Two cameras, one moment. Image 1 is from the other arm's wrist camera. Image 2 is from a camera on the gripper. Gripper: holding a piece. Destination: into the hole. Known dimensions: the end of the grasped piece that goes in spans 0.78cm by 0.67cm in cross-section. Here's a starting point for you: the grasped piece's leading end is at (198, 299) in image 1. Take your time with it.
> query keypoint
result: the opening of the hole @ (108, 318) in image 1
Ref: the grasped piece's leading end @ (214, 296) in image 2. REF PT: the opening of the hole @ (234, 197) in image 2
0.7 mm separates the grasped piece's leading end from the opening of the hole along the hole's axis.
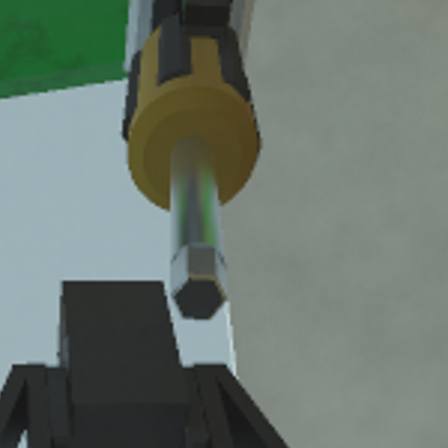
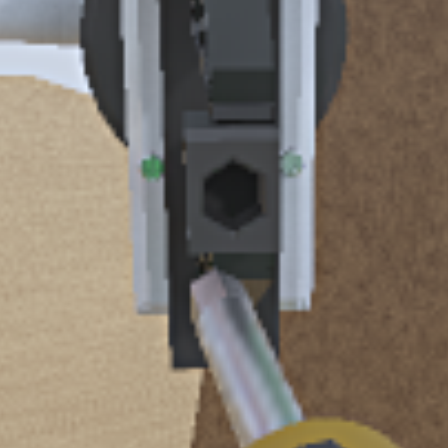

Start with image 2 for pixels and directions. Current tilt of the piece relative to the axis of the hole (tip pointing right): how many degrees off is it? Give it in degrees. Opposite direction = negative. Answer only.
-8

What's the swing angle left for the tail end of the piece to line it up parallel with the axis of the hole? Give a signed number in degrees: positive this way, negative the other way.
8

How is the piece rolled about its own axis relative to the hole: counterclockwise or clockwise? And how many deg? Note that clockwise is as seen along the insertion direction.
0 degrees

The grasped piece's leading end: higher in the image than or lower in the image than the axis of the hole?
Lower

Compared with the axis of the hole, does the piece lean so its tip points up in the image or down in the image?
Up

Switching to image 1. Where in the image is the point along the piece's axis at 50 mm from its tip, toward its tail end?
(192, 172)

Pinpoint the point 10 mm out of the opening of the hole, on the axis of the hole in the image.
(102, 278)

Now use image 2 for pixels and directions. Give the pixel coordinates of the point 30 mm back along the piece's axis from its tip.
(256, 395)

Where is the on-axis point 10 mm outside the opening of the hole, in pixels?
(236, 213)

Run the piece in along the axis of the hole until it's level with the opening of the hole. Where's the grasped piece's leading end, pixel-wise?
(214, 295)

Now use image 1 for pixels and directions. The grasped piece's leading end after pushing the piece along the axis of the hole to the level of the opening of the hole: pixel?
(199, 302)

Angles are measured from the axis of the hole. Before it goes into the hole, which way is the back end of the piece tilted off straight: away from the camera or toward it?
The back end is tilted 10° away from the camera.
